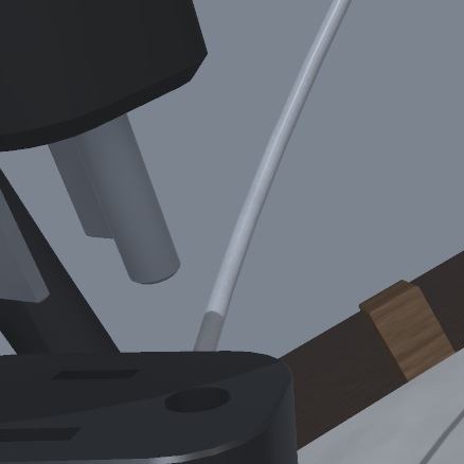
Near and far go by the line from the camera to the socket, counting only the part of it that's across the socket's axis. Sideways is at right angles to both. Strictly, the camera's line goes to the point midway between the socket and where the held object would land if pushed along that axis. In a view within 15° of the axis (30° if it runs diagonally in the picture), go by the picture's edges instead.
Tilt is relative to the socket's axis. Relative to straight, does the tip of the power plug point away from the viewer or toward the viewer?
away
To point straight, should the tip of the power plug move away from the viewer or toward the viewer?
toward
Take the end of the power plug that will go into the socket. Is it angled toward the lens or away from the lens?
Away from the lens
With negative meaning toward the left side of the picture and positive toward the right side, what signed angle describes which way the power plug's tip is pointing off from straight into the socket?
+12.9°
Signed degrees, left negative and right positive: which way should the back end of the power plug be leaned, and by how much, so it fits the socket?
+12.9°
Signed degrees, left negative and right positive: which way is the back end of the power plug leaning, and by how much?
-12.9°
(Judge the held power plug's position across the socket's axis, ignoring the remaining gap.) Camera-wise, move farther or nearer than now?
Nearer
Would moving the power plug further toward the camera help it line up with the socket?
Yes
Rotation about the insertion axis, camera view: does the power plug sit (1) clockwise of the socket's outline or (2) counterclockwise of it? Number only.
1
